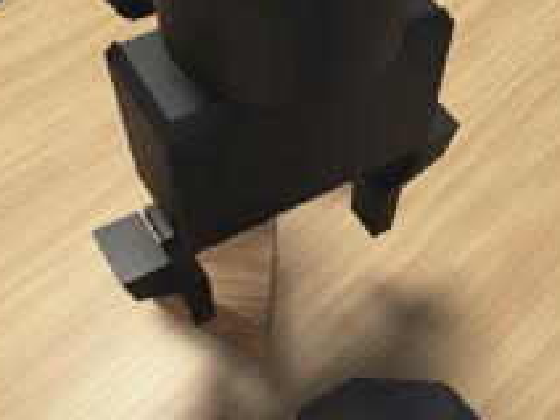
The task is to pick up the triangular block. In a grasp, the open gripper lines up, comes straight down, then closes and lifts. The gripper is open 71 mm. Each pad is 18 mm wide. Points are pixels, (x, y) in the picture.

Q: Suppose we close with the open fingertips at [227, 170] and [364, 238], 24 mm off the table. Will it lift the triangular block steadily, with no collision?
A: No
